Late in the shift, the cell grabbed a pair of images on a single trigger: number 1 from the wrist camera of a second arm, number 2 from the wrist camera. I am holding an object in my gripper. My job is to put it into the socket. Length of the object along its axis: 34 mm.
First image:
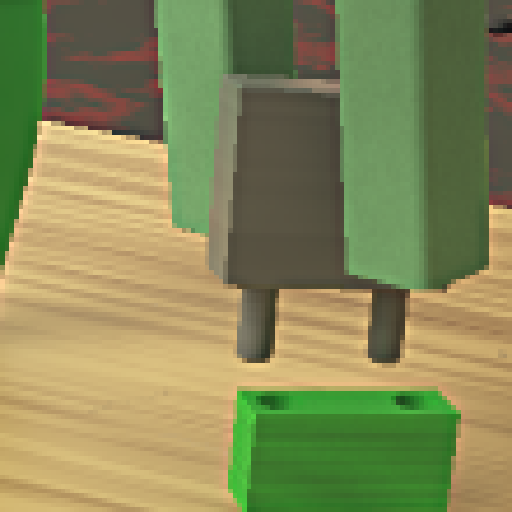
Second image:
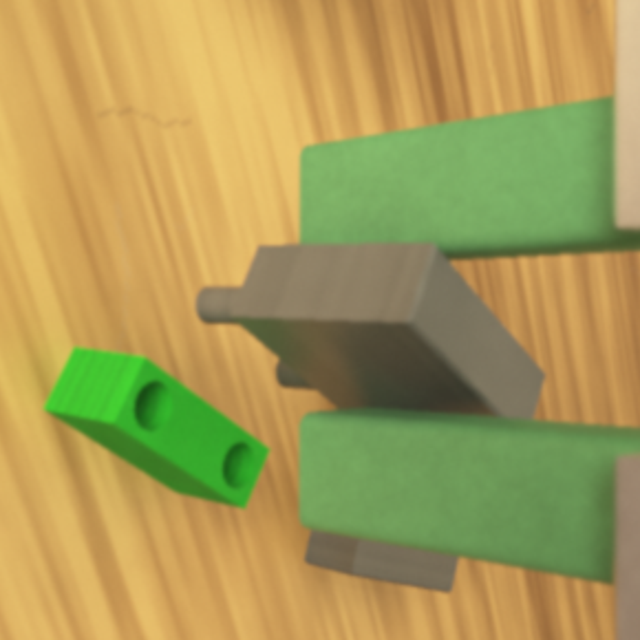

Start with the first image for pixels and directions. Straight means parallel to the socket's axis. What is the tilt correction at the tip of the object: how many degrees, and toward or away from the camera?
3° away from the camera
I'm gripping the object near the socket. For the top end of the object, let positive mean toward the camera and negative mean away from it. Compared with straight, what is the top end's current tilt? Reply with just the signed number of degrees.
-3
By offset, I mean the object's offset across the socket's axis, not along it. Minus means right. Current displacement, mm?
4.1 mm
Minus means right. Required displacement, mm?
-4.1 mm
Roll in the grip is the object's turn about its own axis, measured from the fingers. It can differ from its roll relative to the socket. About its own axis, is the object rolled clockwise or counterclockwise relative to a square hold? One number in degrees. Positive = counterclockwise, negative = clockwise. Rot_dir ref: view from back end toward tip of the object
-29
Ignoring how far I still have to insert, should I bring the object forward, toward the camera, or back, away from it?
I should bring it forward.
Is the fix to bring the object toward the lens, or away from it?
Toward the lens, 12.9 mm.
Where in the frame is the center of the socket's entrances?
(349, 401)
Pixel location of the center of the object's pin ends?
(319, 360)
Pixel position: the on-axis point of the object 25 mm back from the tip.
(338, 159)
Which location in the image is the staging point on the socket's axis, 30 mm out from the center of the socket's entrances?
(379, 151)
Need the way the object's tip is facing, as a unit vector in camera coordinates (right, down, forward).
[-0.11, 0.95, 0.29]
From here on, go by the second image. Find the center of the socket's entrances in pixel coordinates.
(197, 437)
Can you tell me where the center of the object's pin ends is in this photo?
(245, 338)
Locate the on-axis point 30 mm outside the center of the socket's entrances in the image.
(402, 476)
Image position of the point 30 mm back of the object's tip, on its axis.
(454, 348)
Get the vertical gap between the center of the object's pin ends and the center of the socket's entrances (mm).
0.3 mm
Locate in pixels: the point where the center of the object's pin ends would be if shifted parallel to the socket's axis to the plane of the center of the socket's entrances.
(244, 338)
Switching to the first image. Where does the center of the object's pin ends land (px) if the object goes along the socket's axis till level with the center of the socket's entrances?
(319, 362)
